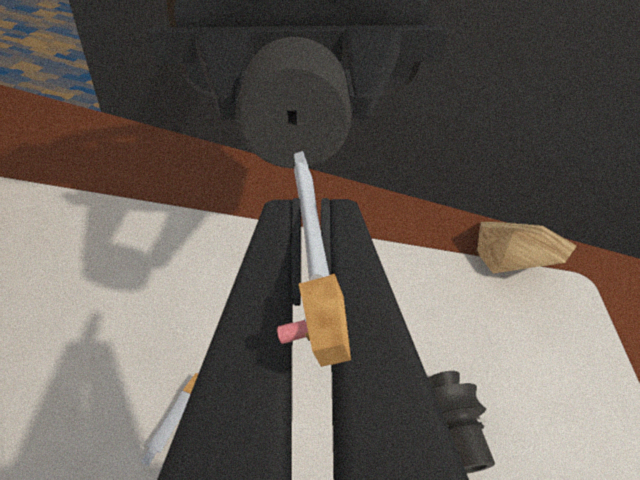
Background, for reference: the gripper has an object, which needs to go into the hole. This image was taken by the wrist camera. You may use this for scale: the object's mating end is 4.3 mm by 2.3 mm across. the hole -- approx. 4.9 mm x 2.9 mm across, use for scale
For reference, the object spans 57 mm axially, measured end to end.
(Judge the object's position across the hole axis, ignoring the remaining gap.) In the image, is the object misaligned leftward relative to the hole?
No
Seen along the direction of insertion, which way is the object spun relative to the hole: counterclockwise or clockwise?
It's spun counterclockwise.
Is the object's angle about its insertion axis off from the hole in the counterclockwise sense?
Yes.
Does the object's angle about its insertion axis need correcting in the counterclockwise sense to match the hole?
No.
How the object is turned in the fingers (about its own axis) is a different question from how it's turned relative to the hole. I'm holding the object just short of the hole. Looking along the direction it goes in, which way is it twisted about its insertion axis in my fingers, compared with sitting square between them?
Counterclockwise
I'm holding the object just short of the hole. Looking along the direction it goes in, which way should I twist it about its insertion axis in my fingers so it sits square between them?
Clockwise
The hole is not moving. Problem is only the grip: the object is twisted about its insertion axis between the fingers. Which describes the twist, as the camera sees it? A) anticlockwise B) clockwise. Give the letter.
A
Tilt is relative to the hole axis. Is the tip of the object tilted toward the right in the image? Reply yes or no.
no
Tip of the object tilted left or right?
Left
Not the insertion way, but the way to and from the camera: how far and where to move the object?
1.9 mm farther from the camera
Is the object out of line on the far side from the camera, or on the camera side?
On the camera side, 1.9 mm.
